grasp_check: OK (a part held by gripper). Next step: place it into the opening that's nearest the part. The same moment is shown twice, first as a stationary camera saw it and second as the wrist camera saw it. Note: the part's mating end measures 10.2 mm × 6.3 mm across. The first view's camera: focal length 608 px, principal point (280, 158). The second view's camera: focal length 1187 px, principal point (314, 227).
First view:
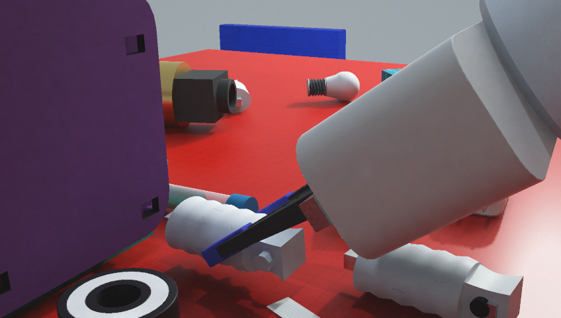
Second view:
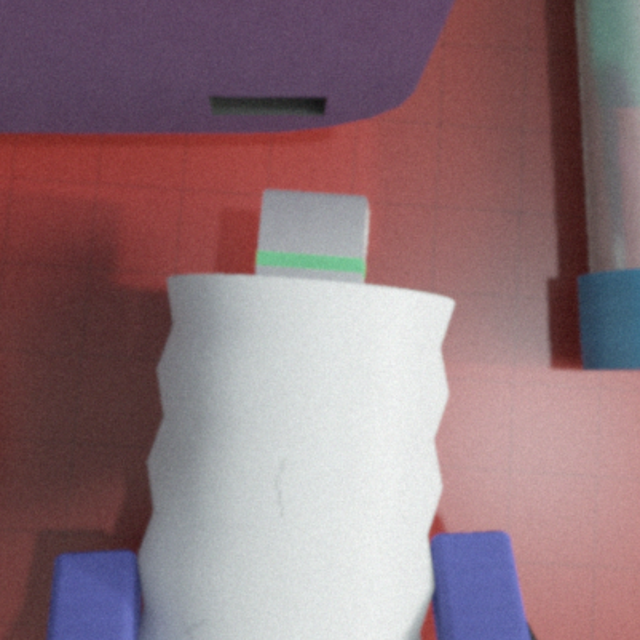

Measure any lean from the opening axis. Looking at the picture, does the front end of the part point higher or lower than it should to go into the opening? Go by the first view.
higher

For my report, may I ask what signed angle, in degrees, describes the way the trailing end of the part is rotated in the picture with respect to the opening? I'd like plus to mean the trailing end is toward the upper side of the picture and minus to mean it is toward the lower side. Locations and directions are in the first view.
-3°

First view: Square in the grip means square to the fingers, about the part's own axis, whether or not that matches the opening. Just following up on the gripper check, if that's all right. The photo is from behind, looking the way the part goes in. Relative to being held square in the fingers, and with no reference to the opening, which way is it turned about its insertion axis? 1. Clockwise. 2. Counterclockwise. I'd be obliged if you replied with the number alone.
2

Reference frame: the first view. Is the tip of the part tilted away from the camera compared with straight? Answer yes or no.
yes

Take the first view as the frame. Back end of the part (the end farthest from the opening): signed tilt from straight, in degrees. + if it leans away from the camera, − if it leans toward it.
-4°

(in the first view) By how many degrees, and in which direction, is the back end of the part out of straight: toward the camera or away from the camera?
4°, toward the camera

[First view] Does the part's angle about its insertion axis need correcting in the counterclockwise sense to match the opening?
No.

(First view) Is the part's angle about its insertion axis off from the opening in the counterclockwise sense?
Yes.

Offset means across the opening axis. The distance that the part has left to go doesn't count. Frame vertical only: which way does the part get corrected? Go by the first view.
Toward the top

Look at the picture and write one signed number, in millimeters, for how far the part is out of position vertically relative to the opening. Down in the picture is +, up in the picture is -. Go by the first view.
+2.0 mm

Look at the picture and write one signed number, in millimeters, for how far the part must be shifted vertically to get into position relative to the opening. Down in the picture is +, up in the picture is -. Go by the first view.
-2.0 mm

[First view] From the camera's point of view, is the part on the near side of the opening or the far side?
The far side.

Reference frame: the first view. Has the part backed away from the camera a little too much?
Yes

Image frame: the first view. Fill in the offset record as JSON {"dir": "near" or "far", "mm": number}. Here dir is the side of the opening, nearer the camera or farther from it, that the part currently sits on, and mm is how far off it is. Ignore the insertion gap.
{"dir": "far", "mm": 6.8}
